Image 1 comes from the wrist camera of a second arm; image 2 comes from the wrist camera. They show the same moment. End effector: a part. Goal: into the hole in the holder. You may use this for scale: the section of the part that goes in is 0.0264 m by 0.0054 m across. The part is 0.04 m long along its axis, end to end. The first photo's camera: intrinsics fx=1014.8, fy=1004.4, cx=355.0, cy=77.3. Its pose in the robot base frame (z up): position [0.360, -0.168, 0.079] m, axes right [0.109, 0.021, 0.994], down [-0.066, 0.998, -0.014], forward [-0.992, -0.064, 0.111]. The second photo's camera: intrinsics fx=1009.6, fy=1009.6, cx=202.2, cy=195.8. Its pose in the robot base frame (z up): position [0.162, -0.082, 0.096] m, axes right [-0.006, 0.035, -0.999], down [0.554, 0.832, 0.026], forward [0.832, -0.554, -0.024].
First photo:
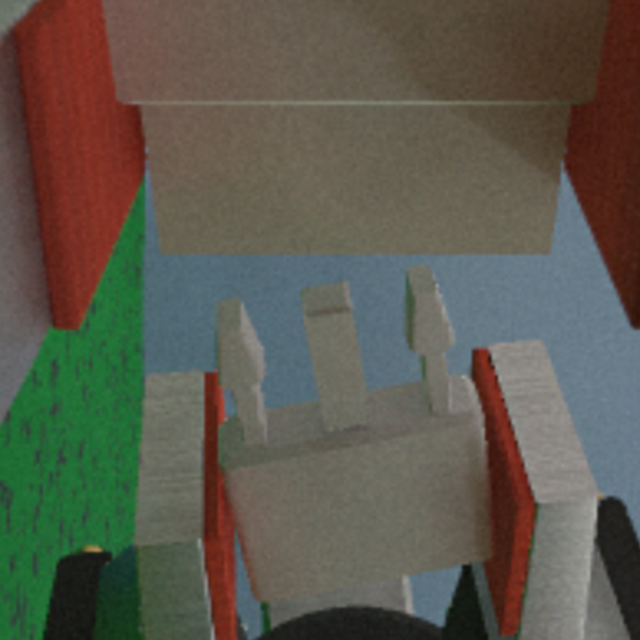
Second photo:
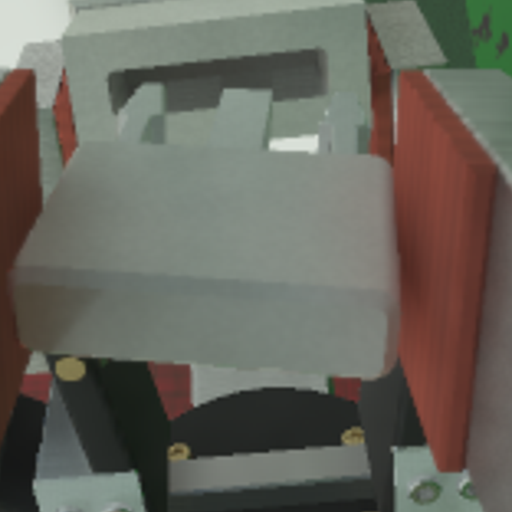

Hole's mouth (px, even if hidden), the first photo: x=355, y=202
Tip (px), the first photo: x=325, y=296
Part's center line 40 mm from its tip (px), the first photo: x=374, y=557
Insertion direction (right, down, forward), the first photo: [0.00, -0.85, -0.53]
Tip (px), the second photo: x=248, y=110
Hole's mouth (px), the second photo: x=218, y=83
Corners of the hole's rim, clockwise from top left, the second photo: x=105, y=71, x=327, y=46, x=330, y=95, x=113, y=119
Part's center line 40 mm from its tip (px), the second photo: x=196, y=328
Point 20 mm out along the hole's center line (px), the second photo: x=218, y=131
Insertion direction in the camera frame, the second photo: [0.01, -0.35, 0.94]
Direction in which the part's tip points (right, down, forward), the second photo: [0.14, -0.49, 0.86]
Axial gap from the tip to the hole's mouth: 13 mm
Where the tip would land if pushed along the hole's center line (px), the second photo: x=245, y=80
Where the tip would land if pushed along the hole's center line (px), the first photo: x=323, y=202
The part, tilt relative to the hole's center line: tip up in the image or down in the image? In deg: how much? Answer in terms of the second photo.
Up, 9°
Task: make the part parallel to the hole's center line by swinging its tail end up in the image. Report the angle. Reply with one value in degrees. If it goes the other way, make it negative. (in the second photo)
9
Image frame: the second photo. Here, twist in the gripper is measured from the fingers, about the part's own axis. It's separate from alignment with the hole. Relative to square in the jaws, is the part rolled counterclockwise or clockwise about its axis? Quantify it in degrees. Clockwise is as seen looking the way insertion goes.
Counterclockwise, 1°
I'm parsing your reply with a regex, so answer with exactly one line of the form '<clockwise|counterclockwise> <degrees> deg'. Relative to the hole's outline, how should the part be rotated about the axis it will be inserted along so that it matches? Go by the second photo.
counterclockwise 7 deg
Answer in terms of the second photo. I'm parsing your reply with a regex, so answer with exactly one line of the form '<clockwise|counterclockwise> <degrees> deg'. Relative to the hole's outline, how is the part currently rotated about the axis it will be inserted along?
clockwise 7 deg
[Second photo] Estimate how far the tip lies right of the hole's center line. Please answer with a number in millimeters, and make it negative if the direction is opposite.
3
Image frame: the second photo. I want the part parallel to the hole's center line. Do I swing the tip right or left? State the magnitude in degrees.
Left, 7°
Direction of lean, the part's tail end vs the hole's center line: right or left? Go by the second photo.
Left
